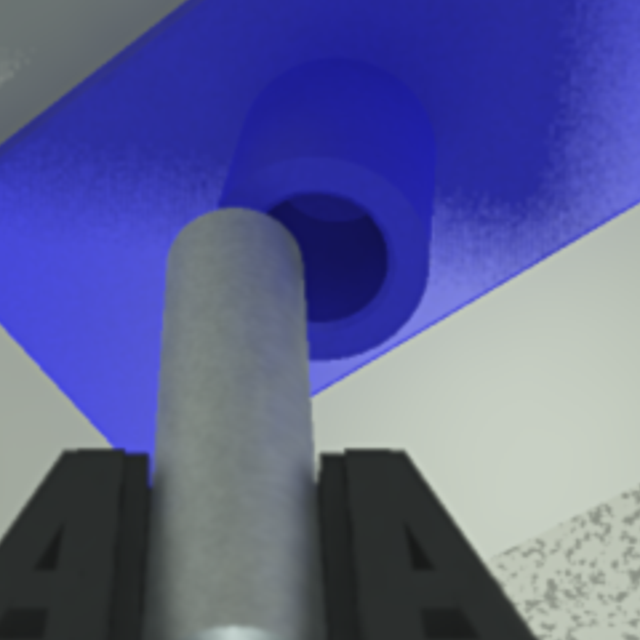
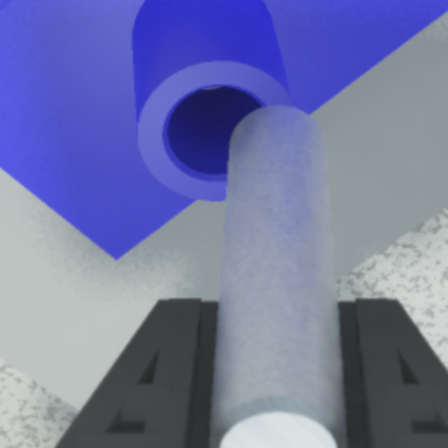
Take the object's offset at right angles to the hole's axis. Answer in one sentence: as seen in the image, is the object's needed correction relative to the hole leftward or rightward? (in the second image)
Its needed correction is leftward.

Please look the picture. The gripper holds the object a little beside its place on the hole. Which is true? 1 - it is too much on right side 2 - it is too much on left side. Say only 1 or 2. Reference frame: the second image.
1

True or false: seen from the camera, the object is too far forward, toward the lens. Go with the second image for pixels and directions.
False

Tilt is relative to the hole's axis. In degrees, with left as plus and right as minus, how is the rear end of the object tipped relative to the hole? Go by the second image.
+7°

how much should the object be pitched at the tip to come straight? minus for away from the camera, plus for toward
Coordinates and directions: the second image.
+5°

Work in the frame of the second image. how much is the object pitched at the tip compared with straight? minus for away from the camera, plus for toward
-5°

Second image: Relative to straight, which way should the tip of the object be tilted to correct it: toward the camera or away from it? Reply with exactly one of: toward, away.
toward
